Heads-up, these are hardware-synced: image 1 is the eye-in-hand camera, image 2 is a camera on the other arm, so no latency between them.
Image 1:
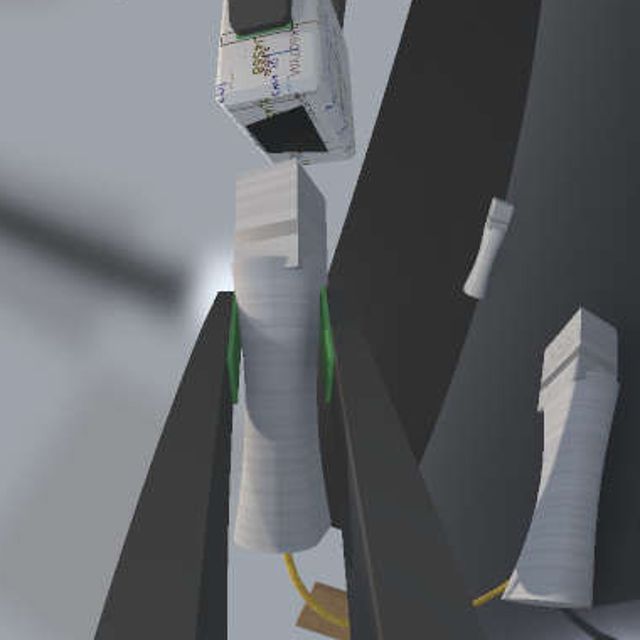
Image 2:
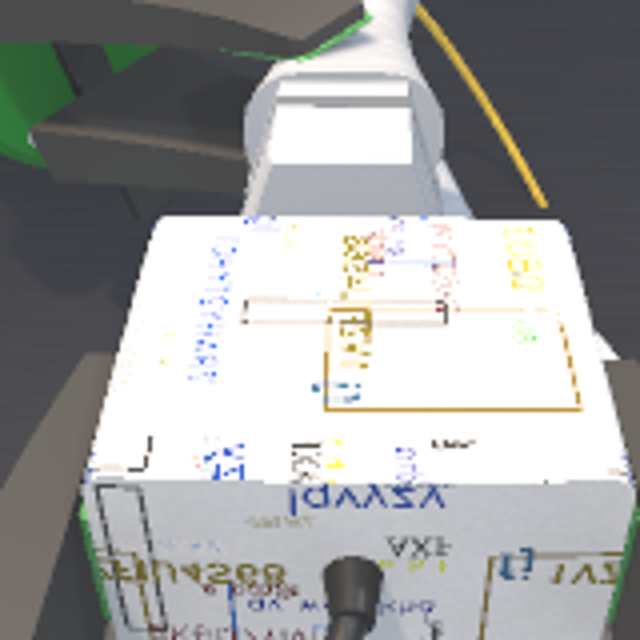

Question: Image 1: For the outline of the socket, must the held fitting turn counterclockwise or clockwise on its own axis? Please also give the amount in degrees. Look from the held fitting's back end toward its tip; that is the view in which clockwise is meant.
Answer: 0 degrees
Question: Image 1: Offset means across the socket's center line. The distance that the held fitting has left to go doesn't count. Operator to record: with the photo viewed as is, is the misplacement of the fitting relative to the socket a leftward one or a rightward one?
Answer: Leftward
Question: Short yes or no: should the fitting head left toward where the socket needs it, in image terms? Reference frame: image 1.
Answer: No
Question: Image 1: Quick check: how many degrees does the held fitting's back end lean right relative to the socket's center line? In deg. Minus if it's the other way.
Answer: 0
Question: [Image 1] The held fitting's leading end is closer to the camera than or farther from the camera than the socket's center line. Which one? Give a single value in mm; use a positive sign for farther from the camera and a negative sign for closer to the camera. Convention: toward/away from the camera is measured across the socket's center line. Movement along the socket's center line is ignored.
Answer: -1.9
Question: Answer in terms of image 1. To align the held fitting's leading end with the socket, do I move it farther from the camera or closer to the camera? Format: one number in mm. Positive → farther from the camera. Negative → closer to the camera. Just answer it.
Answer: 1.9
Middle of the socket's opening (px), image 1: (286, 135)
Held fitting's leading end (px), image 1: (280, 182)
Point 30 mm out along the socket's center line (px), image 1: (287, 228)
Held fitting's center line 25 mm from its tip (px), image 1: (280, 266)
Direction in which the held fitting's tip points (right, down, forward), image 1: [-0.02, -0.97, 0.26]
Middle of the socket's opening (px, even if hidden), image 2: (356, 294)
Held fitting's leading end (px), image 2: (340, 220)
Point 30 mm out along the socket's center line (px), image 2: (357, 180)
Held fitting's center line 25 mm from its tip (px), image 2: (343, 137)
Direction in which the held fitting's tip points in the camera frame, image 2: [0.02, 0.55, -0.83]
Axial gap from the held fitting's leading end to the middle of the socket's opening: 16.5 mm
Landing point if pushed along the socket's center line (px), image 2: (337, 286)
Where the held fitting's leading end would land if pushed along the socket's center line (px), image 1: (280, 132)
